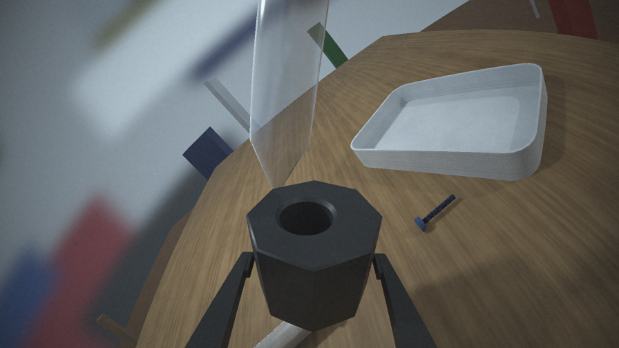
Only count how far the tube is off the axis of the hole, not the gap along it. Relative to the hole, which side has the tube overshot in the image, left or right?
Left
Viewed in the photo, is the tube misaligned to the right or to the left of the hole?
Left
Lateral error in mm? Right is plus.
-13.4 mm
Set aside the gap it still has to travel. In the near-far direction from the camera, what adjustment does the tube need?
Move it nearer the camera.
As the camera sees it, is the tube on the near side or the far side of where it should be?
the far side
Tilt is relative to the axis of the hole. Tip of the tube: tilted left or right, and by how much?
Left by 6.9°
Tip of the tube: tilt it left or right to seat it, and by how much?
Right by 6.9°
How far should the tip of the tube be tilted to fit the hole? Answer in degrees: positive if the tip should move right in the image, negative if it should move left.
+6.9°
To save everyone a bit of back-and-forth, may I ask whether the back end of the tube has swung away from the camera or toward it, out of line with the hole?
Toward
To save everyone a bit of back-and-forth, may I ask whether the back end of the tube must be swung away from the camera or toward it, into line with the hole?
Away
